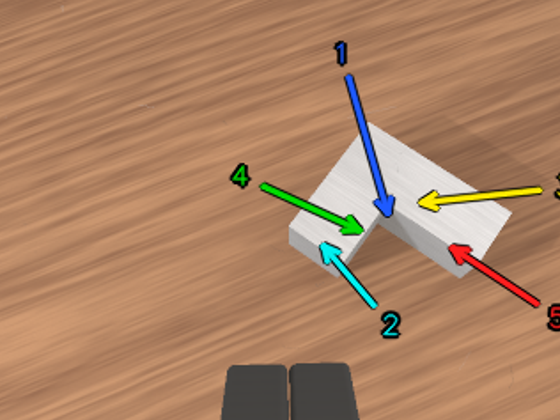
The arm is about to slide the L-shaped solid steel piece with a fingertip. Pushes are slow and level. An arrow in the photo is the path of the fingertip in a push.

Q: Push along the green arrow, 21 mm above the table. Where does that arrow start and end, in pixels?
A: From (263, 186) to (359, 230)

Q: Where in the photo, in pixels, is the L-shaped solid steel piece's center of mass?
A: (390, 208)

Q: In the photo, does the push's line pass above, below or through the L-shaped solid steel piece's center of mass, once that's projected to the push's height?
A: Below it

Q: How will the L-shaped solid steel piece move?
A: It slides, and turns counterclockwise by about 35° (seen from above).
